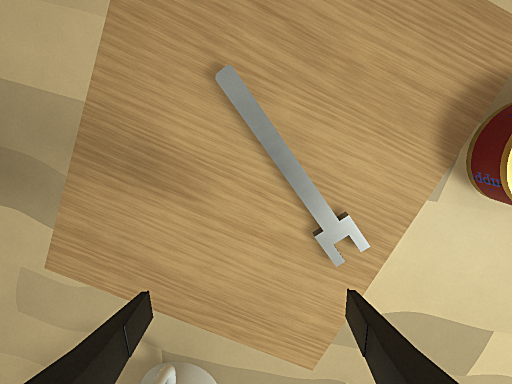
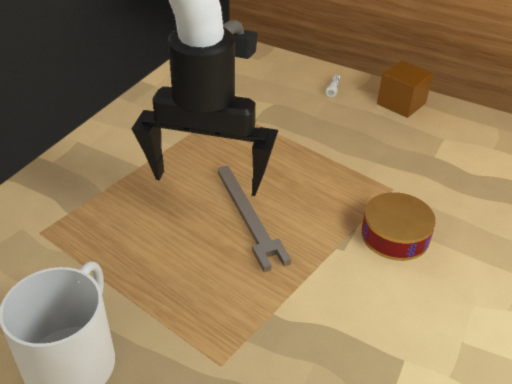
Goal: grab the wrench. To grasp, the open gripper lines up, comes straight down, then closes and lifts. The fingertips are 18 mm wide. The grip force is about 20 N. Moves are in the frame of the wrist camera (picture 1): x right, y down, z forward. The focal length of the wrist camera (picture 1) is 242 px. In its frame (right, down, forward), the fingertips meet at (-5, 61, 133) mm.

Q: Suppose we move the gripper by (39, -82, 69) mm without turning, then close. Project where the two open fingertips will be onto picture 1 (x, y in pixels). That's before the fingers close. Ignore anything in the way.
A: (233, 168) and (362, 165)

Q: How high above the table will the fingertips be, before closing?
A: 6 mm

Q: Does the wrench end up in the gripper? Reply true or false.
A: true

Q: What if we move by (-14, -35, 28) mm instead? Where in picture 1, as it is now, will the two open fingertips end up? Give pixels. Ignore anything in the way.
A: (148, 232) and (308, 229)

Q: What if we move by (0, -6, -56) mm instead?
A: (76, 365) and (413, 365)
